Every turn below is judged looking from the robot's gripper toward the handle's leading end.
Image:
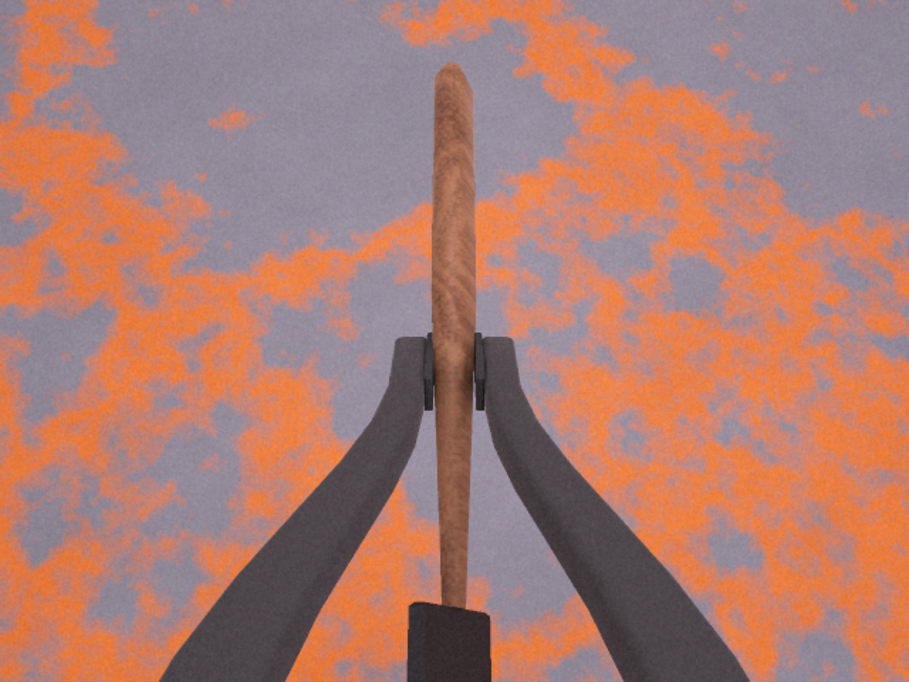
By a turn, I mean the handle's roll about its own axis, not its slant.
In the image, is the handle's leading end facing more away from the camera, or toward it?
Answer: Away
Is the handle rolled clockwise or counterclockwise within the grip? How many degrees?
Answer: Counterclockwise, 20°
